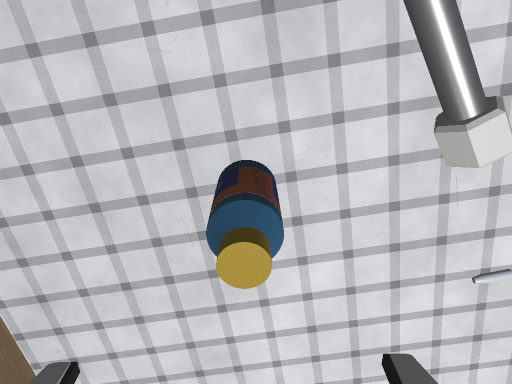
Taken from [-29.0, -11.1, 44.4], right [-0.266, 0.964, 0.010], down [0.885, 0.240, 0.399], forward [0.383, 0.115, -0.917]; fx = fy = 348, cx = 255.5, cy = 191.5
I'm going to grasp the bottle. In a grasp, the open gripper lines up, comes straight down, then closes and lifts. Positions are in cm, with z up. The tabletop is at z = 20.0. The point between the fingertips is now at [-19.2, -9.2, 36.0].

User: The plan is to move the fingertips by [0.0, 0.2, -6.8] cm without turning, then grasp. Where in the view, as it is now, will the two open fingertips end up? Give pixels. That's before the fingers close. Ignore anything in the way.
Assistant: [143, 253] and [341, 248]

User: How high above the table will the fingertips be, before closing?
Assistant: 9.2 cm

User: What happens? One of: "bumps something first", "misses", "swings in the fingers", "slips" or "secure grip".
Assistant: secure grip

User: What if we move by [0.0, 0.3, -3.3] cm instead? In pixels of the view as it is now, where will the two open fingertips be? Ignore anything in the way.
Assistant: [122, 300] and [361, 294]
